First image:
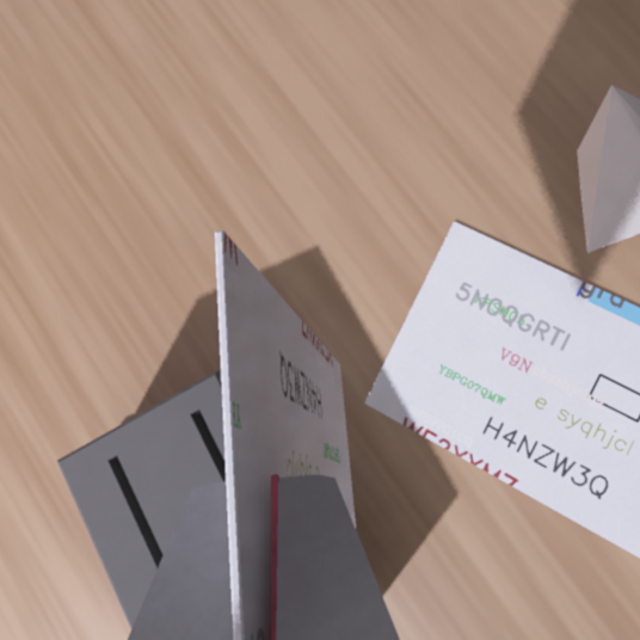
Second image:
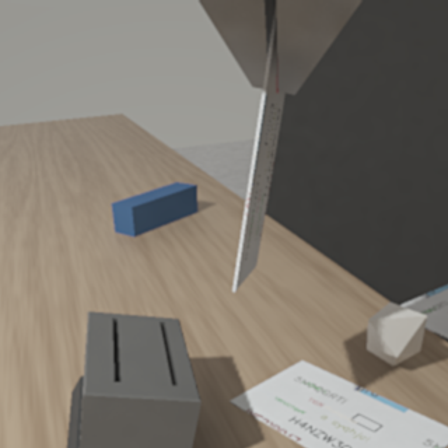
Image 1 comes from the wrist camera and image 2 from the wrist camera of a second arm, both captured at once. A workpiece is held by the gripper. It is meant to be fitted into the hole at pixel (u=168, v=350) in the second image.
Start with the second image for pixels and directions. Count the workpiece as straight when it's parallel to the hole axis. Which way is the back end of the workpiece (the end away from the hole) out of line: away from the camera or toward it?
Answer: Away from the camera
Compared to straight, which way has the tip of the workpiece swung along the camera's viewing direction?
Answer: Toward the camera
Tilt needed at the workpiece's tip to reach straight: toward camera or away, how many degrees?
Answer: Away, 8°
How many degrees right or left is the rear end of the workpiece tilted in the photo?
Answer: 3° left.
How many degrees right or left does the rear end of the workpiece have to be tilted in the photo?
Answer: 3° right.
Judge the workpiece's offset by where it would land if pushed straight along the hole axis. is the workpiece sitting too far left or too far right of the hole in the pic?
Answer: too far right
